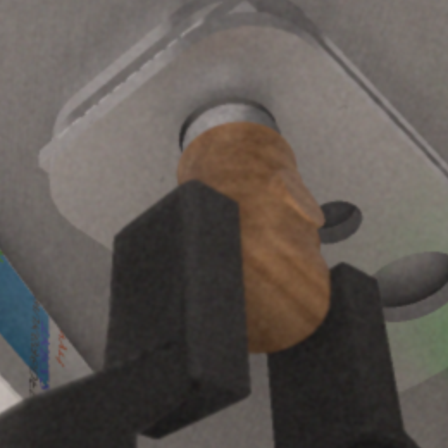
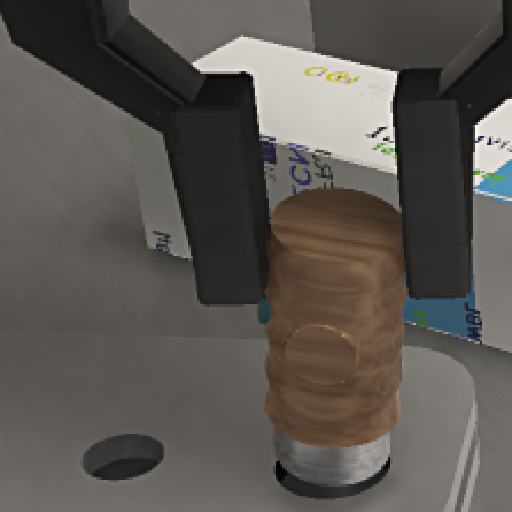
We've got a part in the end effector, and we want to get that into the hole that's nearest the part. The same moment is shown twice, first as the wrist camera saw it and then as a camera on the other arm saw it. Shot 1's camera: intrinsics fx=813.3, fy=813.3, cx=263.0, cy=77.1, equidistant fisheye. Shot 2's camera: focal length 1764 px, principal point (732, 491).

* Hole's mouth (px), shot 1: (228, 137)
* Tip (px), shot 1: (232, 145)
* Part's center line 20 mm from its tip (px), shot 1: (244, 215)
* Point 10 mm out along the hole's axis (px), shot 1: (236, 175)
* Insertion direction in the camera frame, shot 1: [-0.16, -0.58, 0.80]
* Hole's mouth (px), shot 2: (332, 464)
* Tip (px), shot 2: (332, 450)
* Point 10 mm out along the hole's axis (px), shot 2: (325, 409)
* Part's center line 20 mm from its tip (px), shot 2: (335, 343)
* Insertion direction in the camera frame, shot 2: [-0.03, 0.80, 0.60]
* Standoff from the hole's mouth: 3.2 mm
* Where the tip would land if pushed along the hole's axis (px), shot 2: (334, 467)
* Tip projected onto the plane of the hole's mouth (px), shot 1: (229, 133)
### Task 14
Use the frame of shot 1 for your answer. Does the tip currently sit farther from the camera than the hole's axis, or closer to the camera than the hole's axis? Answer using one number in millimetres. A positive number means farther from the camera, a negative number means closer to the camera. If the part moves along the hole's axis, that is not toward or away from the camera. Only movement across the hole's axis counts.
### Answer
-0.7
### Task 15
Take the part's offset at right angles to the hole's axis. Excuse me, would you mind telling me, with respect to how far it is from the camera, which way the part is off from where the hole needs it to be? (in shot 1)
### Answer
Too near the camera
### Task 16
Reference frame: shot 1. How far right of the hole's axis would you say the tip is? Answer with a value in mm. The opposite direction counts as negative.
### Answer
+0.4
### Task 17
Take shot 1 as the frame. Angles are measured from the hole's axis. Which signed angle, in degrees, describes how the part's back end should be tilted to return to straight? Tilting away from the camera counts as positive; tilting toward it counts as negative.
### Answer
+9°
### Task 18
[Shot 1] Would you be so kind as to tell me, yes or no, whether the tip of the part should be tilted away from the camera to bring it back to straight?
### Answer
No
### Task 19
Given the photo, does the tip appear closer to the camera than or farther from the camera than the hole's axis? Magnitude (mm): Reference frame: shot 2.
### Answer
0.7 mm closer
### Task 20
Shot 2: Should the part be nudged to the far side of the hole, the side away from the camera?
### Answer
Yes
